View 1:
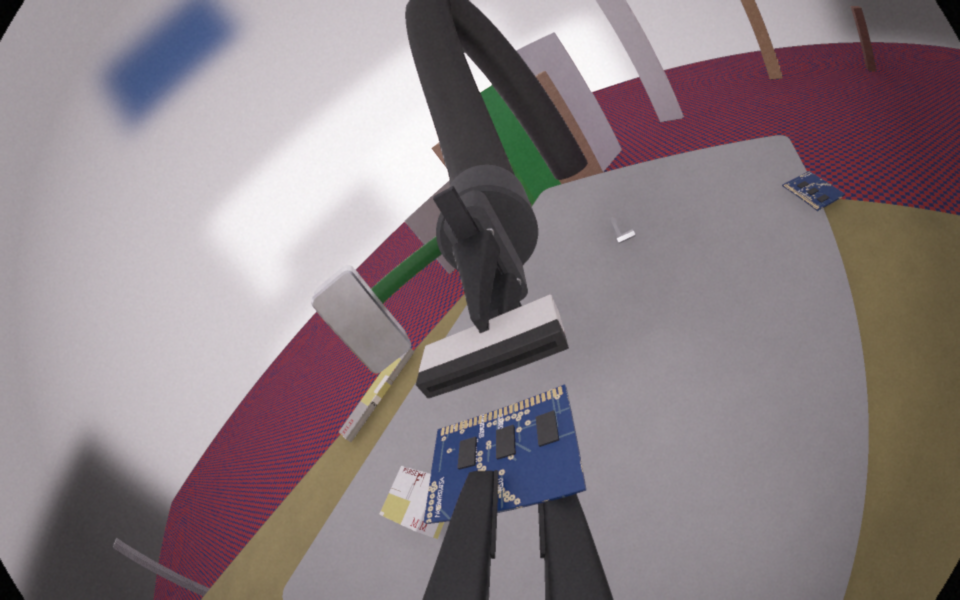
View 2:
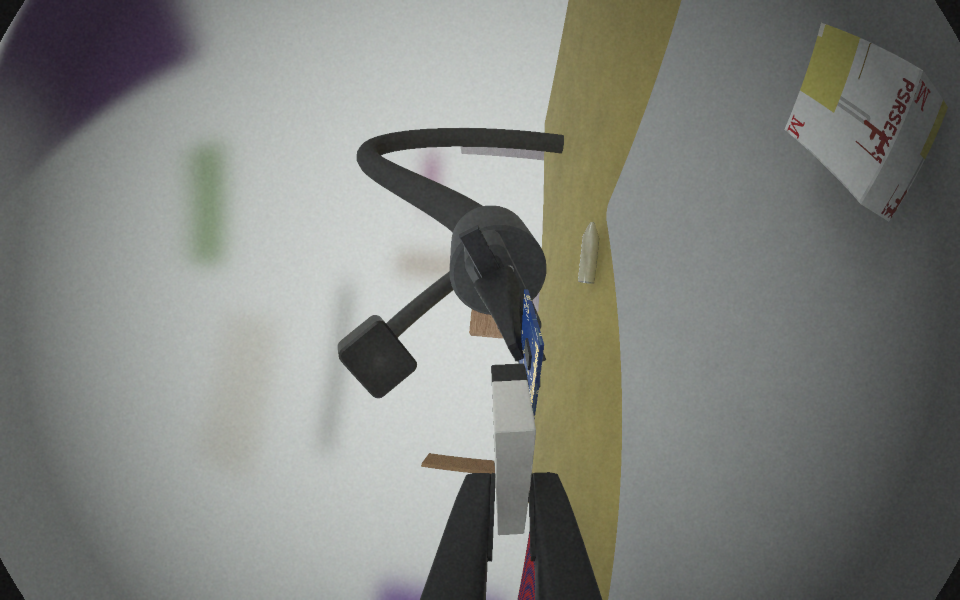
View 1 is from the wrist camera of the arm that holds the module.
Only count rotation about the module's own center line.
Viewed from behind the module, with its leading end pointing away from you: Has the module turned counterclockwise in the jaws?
Yes

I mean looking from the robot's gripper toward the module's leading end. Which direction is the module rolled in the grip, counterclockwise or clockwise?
Counterclockwise

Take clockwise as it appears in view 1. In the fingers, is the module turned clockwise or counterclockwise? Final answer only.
Counterclockwise

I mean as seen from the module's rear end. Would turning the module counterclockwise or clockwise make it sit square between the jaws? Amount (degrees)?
Clockwise, 26.3 degrees
